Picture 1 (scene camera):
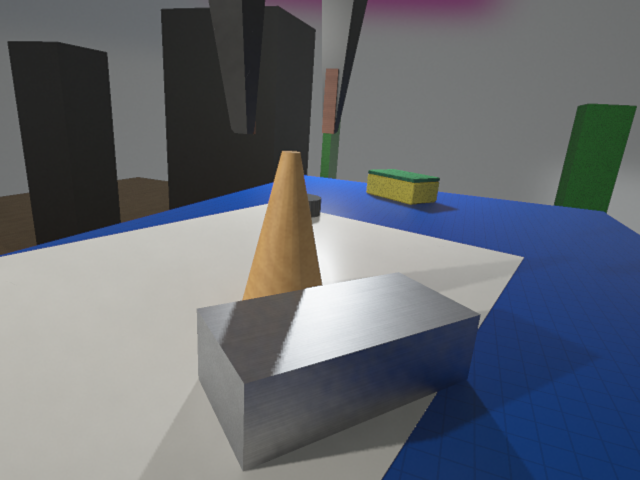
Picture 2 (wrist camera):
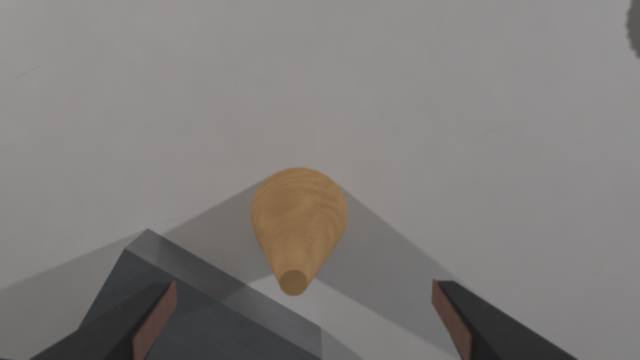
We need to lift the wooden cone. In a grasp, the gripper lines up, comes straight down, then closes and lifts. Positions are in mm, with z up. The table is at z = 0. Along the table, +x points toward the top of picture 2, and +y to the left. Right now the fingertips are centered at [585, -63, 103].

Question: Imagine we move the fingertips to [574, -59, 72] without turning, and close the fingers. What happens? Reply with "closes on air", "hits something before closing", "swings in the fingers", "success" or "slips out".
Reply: slips out

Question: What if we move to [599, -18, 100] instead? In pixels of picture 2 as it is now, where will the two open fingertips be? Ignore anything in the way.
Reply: [41, 251] and [299, 249]

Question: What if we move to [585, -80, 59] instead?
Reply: [245, 249] and [446, 248]

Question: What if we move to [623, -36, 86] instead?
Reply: [107, 172] and [350, 171]

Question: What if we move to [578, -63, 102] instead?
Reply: [178, 312] and [430, 310]

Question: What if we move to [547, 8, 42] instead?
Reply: [63, 317] and [245, 316]

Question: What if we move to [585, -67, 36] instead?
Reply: [224, 233] and [405, 232]

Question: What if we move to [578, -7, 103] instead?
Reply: [9, 314] and [266, 311]
